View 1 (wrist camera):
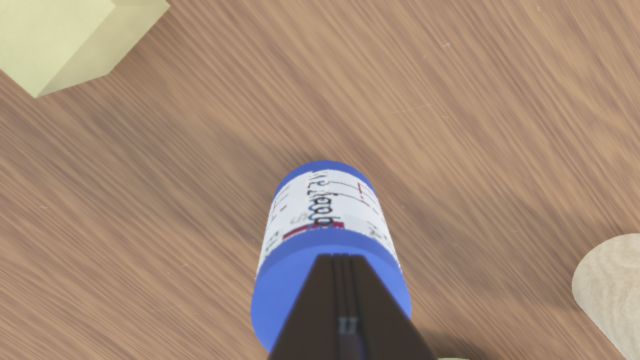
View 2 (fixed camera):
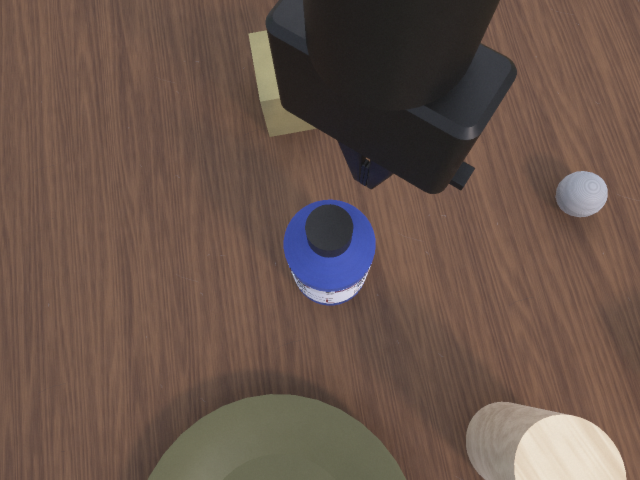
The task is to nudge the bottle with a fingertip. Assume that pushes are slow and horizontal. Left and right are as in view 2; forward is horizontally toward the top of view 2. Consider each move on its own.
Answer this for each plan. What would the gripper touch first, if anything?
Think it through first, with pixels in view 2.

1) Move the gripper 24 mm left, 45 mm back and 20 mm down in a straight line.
Path of the gripper's tip: [364, 182] to [326, 259]
Height above the table: 112 mm to 92 mm
After 24 mm, a finger hits the bottle at [343, 216].
Answer: The bottle

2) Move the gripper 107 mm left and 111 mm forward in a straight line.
Path of the gripper's tip: [364, 182] to [204, 31]
Height above the table: 112 mm to 112 mm
Nothing is in the way.
Answer: Nothing

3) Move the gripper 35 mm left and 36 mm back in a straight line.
Path of the gripper's tip: [364, 182] to [307, 237]
Height above the table: 112 mm to 112 mm
After 24 mm, a finger hits the bottle at [342, 208].
Answer: The bottle
